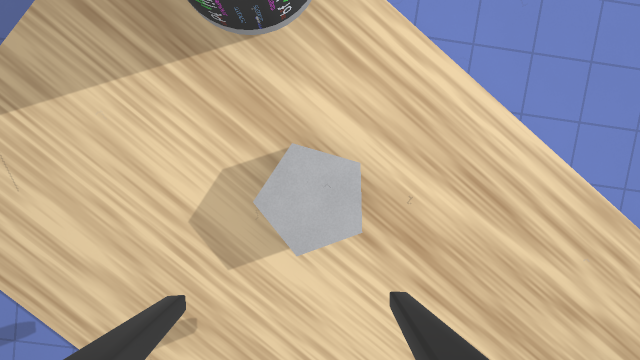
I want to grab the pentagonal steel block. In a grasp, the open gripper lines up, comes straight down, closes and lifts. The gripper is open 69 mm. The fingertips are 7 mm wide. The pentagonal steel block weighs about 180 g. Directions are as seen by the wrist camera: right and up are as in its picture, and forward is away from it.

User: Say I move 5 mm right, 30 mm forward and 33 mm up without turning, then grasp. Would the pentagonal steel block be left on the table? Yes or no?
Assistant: No

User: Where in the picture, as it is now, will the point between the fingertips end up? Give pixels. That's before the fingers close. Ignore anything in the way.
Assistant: [307, 197]
